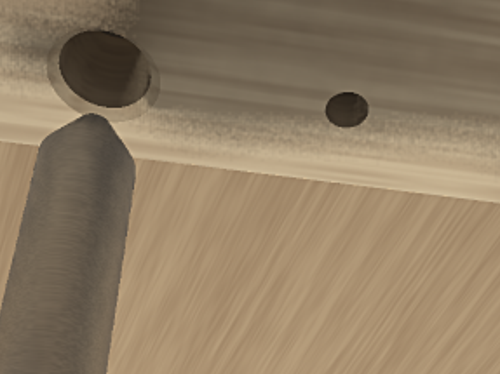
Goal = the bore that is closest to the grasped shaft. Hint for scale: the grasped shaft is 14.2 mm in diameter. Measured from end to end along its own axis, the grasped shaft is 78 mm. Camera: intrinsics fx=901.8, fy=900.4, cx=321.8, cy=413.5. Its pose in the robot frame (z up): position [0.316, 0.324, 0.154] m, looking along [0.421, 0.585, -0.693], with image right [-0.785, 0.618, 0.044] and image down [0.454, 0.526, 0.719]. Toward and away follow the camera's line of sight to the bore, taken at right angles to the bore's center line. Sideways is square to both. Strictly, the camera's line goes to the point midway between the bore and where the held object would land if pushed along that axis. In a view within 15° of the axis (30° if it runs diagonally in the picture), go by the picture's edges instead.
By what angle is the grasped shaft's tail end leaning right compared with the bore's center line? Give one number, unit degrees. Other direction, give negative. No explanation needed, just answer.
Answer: 0
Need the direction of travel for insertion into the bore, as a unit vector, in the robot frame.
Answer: [-0.15, -0.13, -0.98]
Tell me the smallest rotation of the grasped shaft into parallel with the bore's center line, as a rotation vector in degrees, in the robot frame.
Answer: [0, 0, 0]
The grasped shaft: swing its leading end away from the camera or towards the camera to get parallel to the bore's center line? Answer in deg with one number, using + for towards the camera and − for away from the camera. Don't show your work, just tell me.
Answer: 0
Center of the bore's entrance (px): (104, 77)
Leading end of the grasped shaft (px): (94, 127)
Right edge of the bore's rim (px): (149, 89)
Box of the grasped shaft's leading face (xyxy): [77, 113, 111, 140]
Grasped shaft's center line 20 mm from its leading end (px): (76, 221)
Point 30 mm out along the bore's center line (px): (78, 212)
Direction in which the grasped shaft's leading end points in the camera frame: [-0.01, -0.84, 0.54]
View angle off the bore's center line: 38°
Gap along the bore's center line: 11.8 mm
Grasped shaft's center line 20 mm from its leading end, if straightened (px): (76, 221)
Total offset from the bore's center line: 0.1 mm
